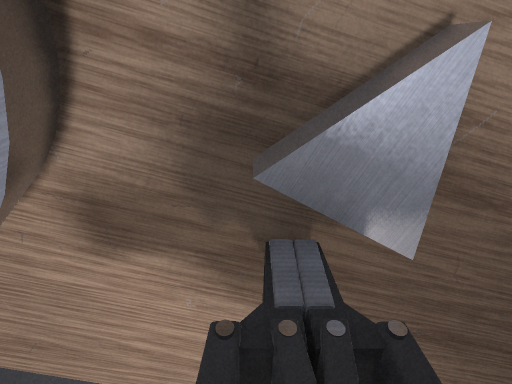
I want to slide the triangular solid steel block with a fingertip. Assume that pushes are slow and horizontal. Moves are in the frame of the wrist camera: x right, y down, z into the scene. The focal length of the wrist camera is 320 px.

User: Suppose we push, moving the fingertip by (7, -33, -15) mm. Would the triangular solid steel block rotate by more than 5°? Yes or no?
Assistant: Yes

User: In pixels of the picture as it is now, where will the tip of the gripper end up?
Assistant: (317, 163)

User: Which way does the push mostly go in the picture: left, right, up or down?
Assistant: up

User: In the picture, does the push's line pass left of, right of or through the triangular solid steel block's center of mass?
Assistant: Left of it

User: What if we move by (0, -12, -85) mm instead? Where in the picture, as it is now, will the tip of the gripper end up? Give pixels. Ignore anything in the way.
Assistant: (391, 319)

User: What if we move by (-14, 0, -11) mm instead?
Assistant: (251, 265)

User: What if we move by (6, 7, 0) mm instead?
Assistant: (306, 277)
